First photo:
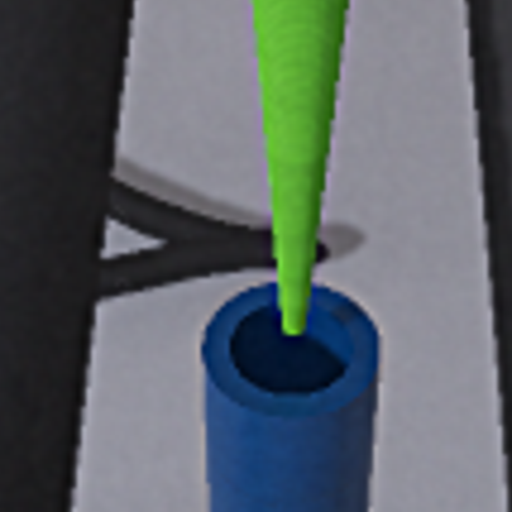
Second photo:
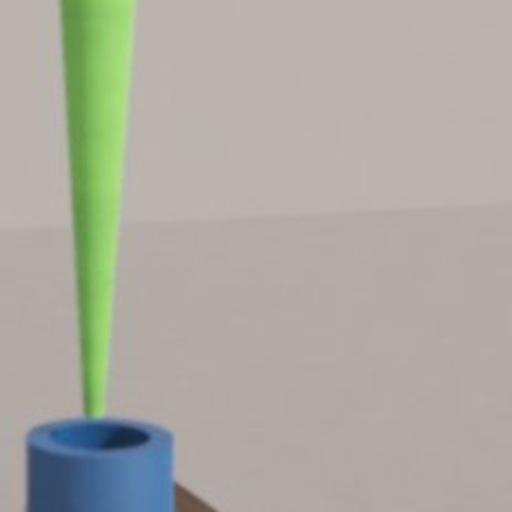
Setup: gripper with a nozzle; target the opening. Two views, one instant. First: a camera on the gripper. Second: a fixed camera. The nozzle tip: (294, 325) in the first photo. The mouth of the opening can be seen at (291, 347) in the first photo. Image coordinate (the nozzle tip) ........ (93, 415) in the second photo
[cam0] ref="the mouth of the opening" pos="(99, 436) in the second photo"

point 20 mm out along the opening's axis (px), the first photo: (294, 166)
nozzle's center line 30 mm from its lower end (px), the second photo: (96, 76)
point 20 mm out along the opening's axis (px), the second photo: (101, 212)
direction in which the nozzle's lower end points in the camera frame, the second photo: [0.00, 0.99, 0.15]
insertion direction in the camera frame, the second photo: [0.00, 0.99, 0.15]
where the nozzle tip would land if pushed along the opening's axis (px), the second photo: (92, 436)
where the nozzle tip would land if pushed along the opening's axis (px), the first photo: (294, 341)
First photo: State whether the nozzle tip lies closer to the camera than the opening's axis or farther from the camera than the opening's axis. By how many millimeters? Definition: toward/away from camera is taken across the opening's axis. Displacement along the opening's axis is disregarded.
farther, 1 mm
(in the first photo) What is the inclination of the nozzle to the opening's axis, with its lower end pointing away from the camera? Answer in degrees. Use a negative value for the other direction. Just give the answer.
0
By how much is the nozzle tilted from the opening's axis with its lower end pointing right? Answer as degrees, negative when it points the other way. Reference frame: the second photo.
0
